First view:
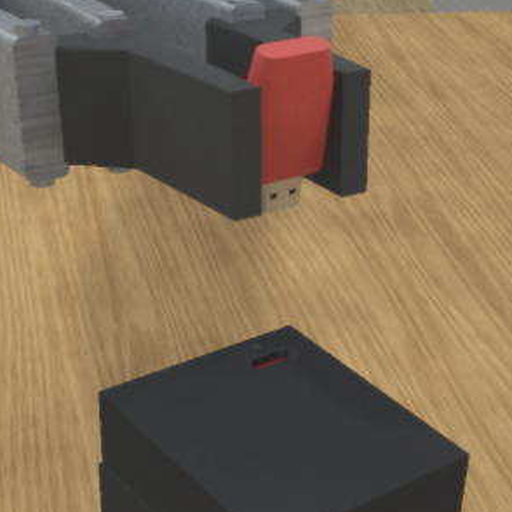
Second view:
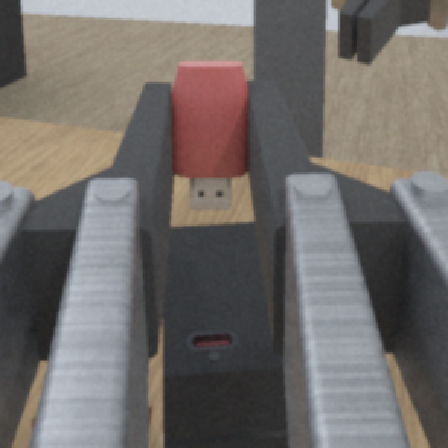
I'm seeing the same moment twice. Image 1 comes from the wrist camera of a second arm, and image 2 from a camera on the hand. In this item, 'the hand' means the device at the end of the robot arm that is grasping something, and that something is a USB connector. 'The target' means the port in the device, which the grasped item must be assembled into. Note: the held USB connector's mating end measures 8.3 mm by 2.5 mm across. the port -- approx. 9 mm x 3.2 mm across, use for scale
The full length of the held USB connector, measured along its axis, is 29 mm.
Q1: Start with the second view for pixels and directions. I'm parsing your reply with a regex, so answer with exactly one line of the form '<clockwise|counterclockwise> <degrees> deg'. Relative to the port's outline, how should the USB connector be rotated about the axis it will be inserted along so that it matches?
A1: counterclockwise 4 deg
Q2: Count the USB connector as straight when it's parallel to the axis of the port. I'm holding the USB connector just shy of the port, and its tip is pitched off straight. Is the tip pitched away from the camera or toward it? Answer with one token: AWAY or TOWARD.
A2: TOWARD
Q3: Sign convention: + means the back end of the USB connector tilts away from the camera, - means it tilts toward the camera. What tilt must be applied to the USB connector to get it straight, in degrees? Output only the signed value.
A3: -7
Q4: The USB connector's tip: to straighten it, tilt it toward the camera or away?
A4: Away, by 7°.
